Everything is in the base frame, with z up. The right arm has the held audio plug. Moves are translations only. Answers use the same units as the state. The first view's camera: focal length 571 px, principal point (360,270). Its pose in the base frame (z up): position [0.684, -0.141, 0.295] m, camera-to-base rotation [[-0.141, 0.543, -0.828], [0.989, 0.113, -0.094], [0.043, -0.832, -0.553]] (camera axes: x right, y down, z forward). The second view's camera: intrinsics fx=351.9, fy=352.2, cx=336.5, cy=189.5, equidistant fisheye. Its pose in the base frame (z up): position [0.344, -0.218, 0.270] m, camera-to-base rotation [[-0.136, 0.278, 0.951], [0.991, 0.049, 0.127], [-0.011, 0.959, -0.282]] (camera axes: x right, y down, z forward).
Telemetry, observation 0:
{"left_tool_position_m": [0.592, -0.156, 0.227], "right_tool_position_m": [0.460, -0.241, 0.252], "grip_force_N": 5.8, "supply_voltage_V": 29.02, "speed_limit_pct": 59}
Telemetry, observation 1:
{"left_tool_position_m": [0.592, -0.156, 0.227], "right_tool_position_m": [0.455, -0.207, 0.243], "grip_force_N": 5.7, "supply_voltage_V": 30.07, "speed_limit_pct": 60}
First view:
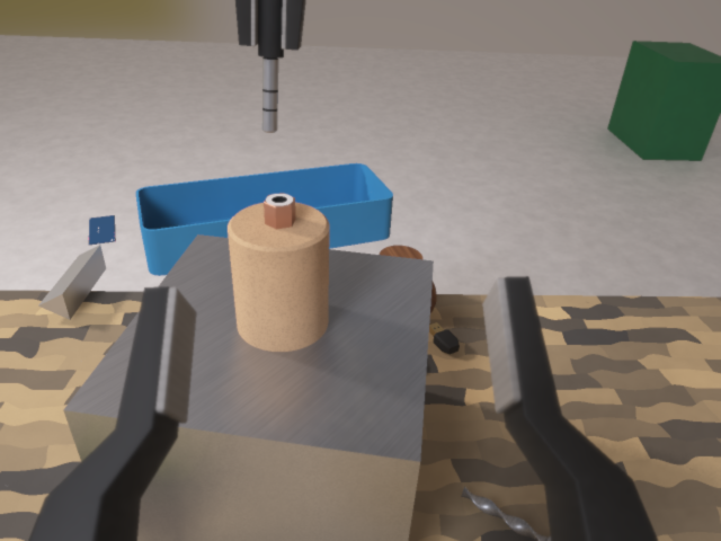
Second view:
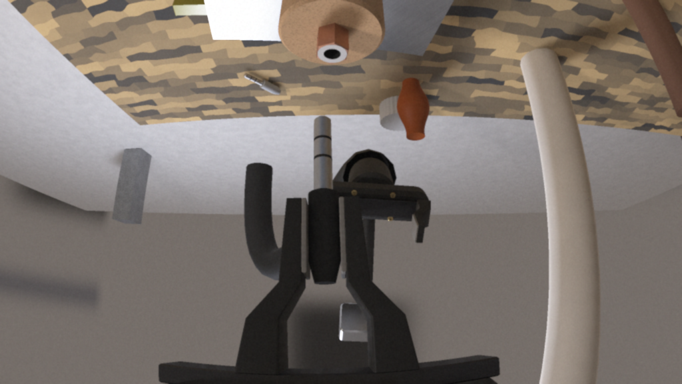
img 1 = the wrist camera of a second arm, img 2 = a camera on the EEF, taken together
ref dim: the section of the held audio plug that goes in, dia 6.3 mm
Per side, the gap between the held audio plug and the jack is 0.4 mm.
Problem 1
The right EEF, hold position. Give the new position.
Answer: [0.455, -0.207, 0.243]
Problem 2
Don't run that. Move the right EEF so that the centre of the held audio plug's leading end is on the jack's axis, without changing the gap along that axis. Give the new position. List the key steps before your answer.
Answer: Now at [0.455, -0.207, 0.243]
Move by [0.000, 0.003, 0.000]
x: 0.455 + 0.000 = 0.455
y: -0.207 + 0.003 = -0.204
z: 0.243 + 0.000 = 0.243
Answer: [0.455, -0.204, 0.243]
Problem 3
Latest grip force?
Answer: 5.7 N
